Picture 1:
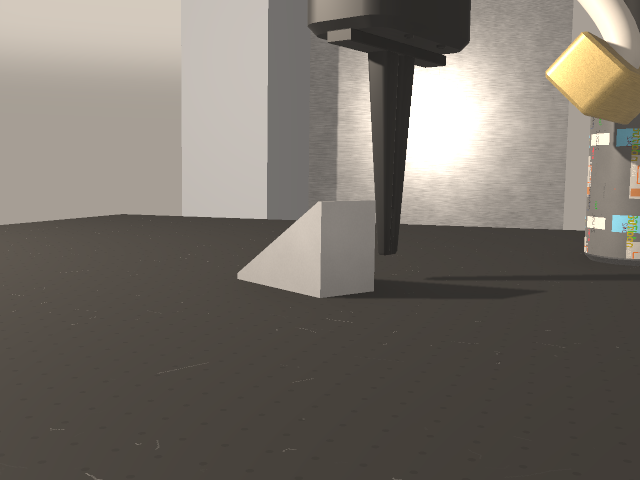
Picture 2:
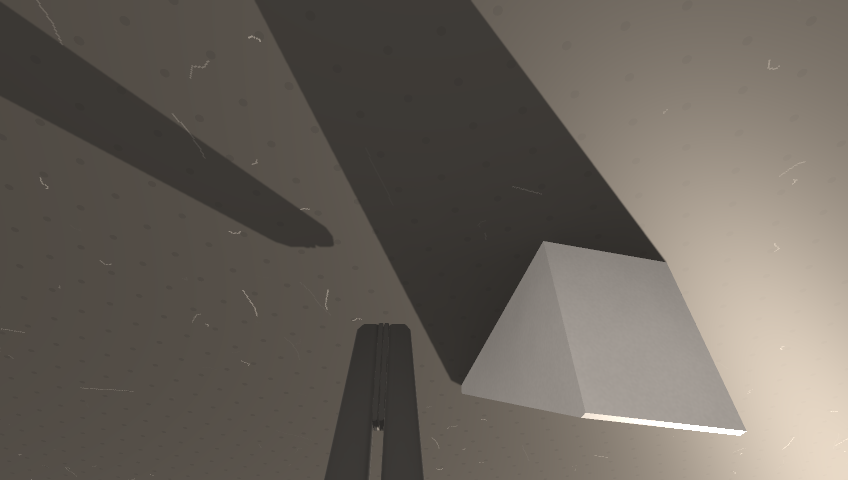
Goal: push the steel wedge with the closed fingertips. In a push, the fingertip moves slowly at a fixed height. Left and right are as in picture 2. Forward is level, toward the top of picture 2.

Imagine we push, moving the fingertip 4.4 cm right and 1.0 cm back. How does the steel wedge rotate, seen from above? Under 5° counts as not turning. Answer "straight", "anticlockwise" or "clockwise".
straight

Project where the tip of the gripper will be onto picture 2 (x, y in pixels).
(554, 351)

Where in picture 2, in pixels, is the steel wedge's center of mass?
(575, 358)
